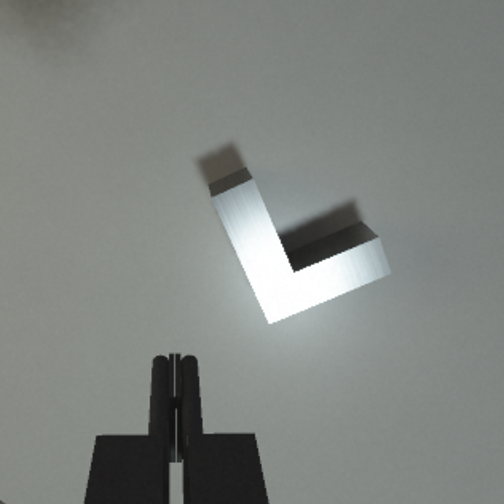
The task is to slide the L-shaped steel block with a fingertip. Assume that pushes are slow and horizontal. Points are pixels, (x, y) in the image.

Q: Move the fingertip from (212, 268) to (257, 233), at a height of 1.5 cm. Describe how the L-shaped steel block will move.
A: It slides, and turns clockwise by about 20° (seen from above).
